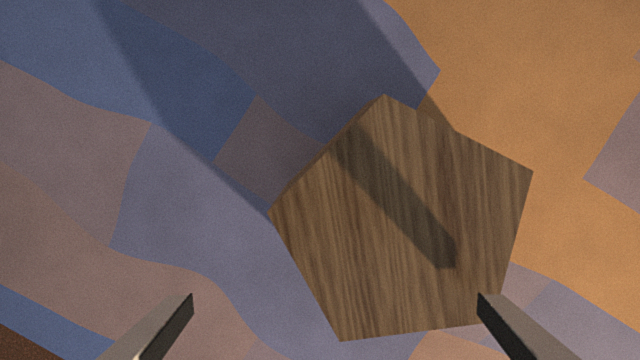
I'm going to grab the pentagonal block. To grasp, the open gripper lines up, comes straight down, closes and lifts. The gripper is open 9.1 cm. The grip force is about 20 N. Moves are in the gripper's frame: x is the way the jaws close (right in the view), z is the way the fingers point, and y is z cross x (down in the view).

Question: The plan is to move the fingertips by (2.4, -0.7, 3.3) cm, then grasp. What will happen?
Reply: It's held firmly, and lifts cleanly.

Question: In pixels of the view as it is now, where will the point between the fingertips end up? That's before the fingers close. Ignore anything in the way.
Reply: (390, 243)

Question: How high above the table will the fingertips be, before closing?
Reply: 1.7 cm
